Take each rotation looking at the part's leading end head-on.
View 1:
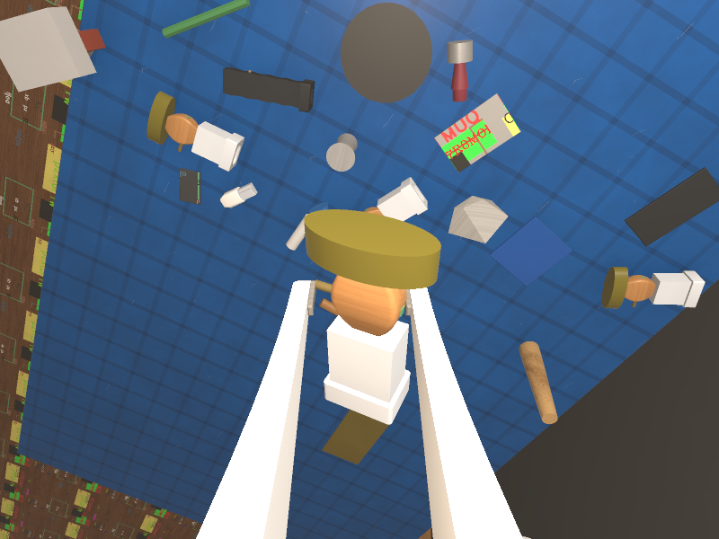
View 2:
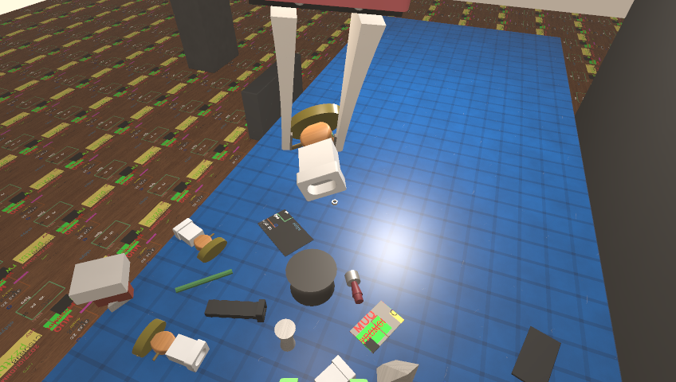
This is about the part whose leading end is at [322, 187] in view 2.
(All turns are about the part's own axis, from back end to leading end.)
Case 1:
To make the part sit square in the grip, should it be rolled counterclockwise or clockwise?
clockwise

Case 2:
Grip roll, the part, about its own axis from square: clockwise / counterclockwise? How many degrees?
counterclockwise, 26°
